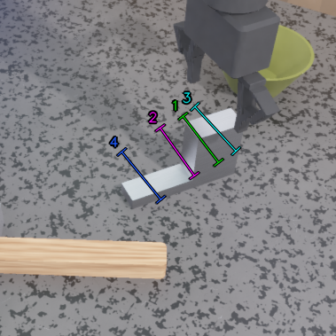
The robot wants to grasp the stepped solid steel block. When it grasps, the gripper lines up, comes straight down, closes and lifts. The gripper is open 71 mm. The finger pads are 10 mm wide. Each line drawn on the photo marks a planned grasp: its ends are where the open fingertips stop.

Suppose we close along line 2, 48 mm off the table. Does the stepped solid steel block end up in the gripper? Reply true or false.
false
